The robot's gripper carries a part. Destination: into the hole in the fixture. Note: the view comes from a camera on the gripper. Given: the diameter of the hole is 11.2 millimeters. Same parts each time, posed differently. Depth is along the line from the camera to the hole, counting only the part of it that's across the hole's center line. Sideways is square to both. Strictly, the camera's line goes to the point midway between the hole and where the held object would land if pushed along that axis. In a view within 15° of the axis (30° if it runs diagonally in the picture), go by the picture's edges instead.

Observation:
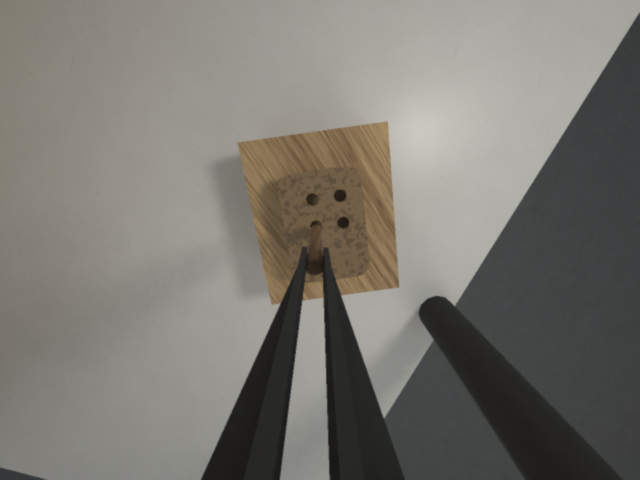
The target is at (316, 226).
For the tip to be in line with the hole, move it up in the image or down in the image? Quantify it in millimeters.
0.0 mm
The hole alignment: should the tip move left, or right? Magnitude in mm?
0.0 mm
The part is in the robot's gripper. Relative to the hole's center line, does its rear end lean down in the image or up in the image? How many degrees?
0.0°
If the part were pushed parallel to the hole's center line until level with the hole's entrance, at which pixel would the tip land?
(316, 226)

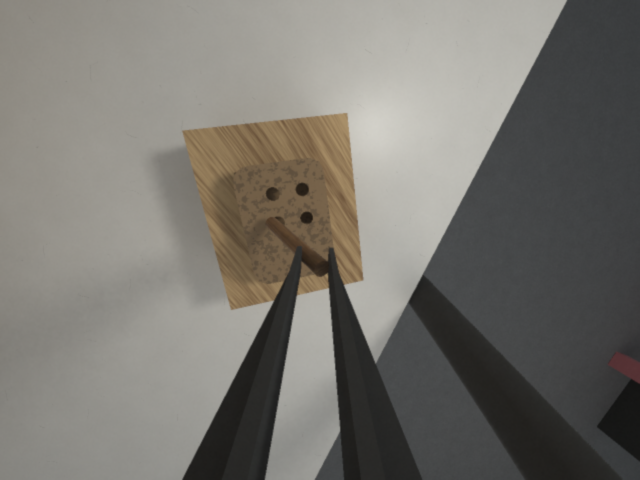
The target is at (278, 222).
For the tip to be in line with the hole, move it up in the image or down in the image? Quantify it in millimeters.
down, 2.9 mm
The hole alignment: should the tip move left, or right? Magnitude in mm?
right, 5.7 mm
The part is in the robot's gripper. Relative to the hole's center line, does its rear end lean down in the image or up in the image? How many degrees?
down, 6.9°
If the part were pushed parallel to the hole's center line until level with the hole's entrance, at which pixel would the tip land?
(271, 219)

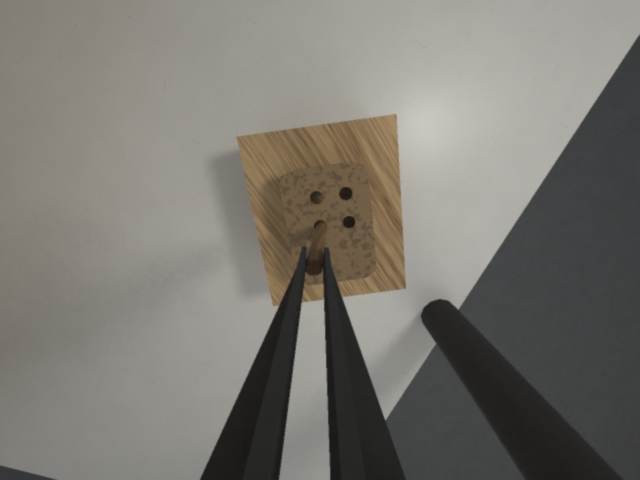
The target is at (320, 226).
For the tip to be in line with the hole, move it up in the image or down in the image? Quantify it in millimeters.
up, 1.6 mm
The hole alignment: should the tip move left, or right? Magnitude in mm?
left, 0.8 mm
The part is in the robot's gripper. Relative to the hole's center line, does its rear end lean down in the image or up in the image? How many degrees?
up, 0.1°
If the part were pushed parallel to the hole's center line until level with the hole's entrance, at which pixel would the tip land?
(321, 228)

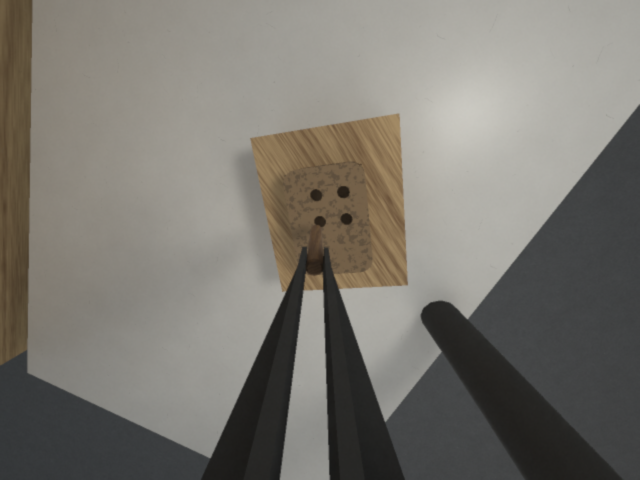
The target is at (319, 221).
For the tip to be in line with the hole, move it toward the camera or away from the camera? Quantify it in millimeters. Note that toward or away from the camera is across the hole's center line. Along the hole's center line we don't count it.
toward, 1.8 mm
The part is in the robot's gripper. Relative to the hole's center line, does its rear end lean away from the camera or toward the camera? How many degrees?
toward, 7.6°
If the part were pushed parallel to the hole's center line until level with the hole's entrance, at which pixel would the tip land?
(319, 223)

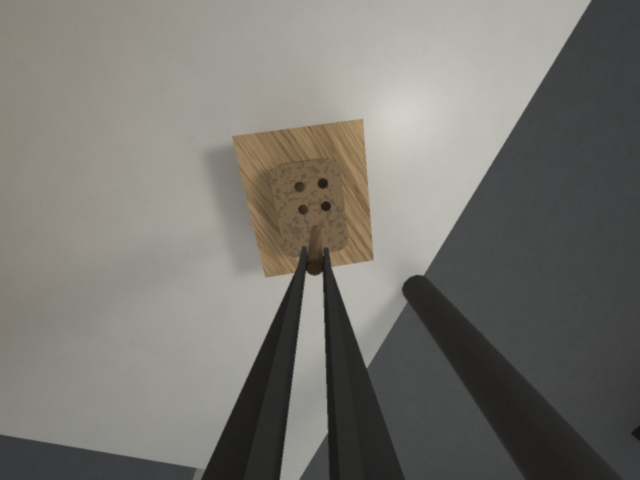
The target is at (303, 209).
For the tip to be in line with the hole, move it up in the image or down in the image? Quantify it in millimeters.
up, 3.9 mm
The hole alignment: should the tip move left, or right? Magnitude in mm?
left, 10.3 mm
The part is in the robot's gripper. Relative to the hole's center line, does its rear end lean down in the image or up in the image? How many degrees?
up, 4.0°
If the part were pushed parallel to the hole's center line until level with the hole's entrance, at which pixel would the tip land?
(313, 213)

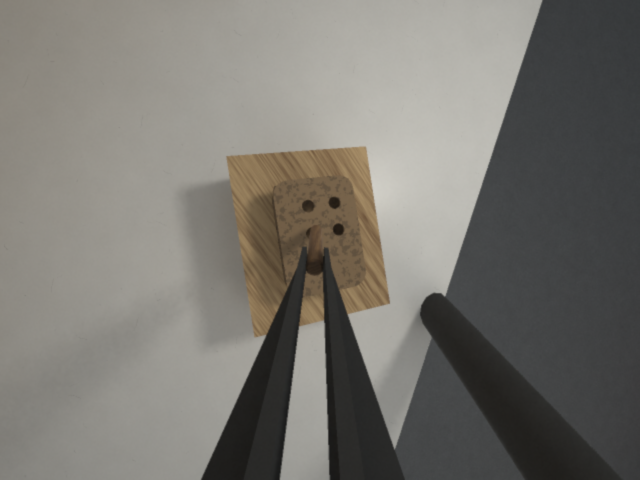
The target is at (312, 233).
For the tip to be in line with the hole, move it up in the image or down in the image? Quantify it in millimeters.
down, 2.7 mm
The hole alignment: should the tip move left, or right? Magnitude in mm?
left, 1.5 mm
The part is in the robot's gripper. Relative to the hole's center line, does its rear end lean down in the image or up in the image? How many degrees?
down, 15.7°
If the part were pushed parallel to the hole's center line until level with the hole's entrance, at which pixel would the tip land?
(314, 230)

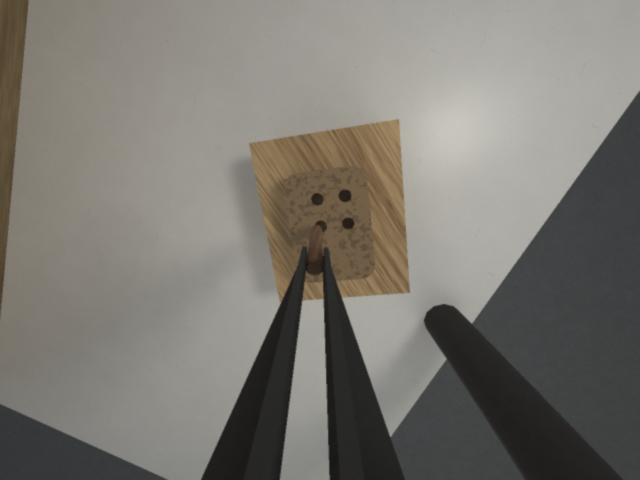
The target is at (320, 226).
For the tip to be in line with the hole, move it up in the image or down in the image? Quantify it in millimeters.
up, 0.2 mm
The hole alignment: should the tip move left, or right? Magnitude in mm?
right, 2.5 mm
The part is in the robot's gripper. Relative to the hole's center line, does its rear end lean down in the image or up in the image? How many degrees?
0.0°
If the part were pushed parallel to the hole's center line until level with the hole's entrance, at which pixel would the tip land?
(318, 226)

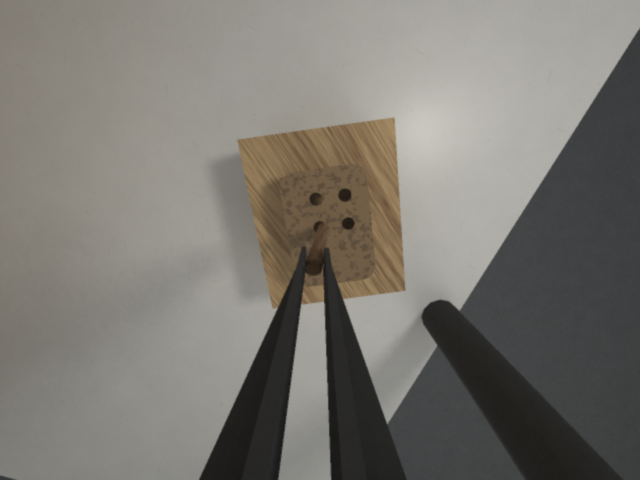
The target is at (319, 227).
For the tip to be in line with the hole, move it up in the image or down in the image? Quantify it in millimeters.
up, 0.2 mm
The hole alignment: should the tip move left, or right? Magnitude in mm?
left, 3.2 mm
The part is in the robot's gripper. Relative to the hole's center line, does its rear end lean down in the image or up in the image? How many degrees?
down, 1.1°
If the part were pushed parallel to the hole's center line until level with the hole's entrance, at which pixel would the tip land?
(323, 227)
